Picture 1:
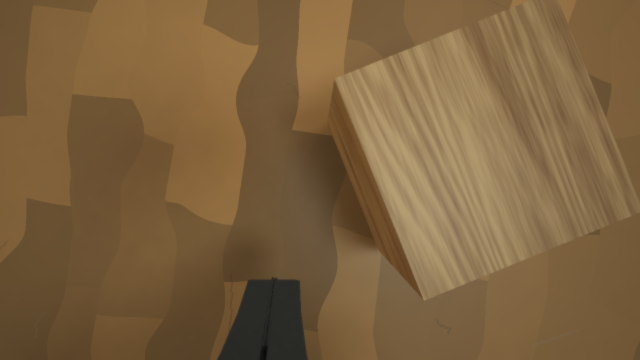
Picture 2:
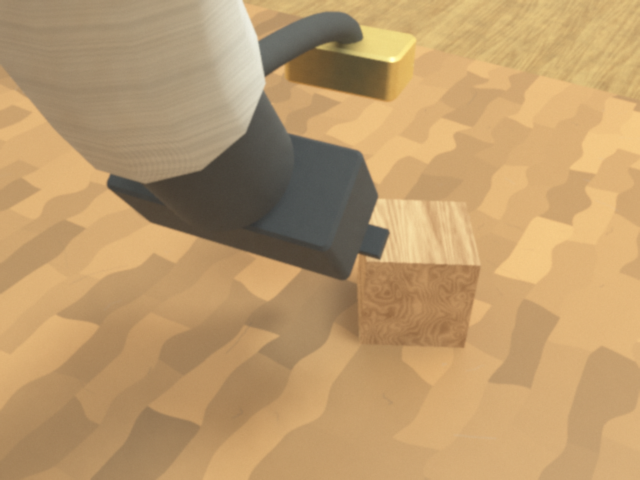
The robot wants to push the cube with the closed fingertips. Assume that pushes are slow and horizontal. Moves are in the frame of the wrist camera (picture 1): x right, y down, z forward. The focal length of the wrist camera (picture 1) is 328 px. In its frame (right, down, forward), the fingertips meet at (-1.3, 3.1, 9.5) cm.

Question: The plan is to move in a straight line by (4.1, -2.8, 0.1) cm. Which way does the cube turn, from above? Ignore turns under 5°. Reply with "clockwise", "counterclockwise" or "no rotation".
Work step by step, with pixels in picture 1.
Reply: The push goes from (275, 289) to (416, 190).
In picture 1, it goes mostly right.
The center of mass is at (443, 154). Projected to the push's height, it's at (471, 148).
The push's line passes through the center of mass.
Pushing right, through the center of mass, slides it with almost no turn.
Answer: no rotation

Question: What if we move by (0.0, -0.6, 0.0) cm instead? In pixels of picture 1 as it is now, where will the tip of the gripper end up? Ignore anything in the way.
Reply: (275, 268)
